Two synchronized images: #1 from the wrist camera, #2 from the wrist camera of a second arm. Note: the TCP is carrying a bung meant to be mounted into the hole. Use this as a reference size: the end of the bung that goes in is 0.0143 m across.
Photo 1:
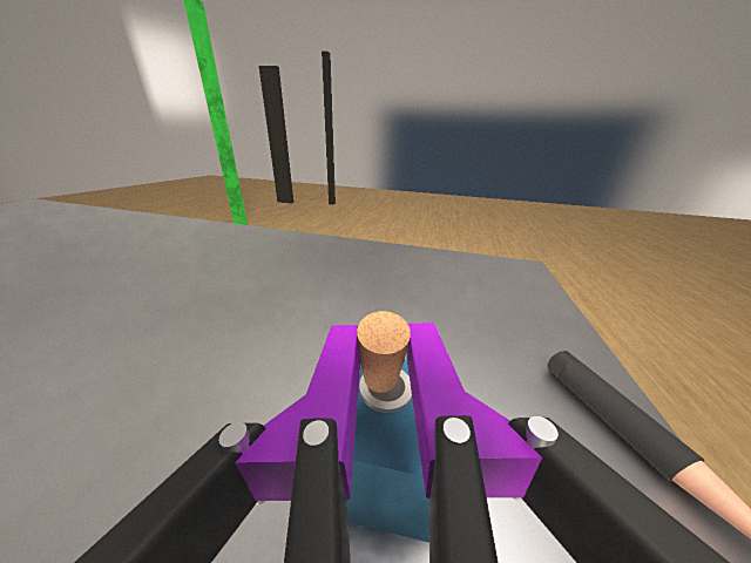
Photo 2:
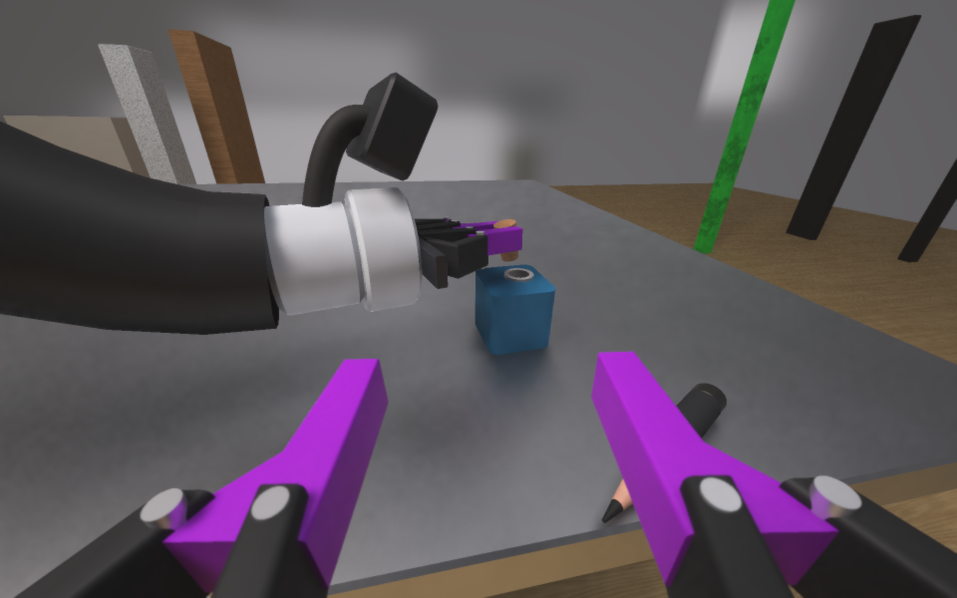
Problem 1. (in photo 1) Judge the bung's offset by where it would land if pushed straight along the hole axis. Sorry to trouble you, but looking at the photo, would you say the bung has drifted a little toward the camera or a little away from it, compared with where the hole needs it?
toward

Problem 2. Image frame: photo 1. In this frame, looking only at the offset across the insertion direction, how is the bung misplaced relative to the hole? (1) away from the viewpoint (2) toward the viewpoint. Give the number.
2

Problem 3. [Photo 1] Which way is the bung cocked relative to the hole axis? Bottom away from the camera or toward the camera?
Away

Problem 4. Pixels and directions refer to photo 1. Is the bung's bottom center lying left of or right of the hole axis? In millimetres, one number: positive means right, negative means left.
-2.2

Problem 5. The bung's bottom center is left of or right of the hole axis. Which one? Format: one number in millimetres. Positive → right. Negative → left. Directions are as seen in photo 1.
-2.2
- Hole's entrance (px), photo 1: (386, 384)
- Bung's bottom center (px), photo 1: (380, 376)
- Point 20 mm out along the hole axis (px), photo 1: (389, 346)
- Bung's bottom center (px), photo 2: (510, 257)
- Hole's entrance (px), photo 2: (518, 273)
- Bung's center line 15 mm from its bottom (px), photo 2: (506, 237)
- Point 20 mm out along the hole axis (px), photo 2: (520, 246)
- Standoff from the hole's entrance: 12.1 mm
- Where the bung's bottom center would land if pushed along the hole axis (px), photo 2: (509, 273)
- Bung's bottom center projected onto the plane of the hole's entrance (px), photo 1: (379, 398)

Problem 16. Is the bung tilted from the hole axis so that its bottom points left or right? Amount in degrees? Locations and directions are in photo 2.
11.3° right

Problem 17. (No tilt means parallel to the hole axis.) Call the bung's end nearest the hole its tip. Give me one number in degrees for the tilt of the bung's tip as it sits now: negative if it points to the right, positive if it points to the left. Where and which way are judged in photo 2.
-11.3°

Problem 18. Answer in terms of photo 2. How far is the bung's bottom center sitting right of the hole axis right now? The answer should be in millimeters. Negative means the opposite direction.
-6.9

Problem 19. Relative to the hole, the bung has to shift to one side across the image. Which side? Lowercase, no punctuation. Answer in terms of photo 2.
right
